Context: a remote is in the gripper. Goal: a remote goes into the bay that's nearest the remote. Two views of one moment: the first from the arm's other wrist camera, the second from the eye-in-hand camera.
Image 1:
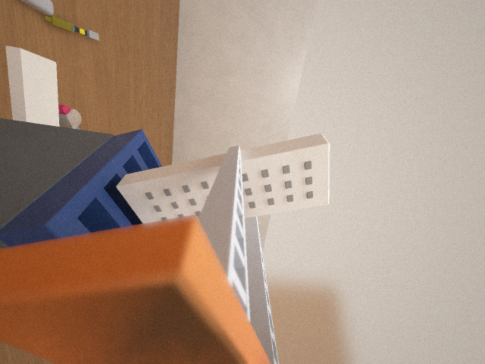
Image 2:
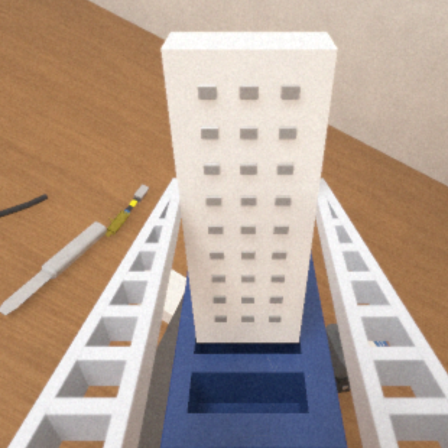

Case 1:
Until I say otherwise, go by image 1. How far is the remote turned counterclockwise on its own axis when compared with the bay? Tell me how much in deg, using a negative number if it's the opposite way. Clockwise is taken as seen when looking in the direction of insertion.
0
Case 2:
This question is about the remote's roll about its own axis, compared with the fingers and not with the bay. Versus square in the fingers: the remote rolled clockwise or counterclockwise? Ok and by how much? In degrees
0 deg
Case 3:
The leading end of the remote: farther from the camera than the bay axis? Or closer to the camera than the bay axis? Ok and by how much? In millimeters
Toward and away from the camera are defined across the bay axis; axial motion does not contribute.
0 mm
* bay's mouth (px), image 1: (130, 207)
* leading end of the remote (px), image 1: (138, 205)
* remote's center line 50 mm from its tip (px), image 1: (207, 192)
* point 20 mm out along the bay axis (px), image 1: (157, 202)
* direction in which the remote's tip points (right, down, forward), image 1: [-0.97, 0.18, 0.13]
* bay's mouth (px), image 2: (247, 337)
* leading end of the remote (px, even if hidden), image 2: (247, 329)
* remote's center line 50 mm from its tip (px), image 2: (248, 247)
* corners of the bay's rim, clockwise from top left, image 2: (197, 321), (297, 321), (301, 354), (193, 354)
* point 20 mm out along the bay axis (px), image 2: (247, 309)
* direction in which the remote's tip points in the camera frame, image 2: [0.00, 0.81, 0.59]
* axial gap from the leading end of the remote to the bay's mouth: 6 mm
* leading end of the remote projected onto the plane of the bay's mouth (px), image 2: (247, 337)
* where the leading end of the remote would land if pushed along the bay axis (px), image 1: (130, 207)
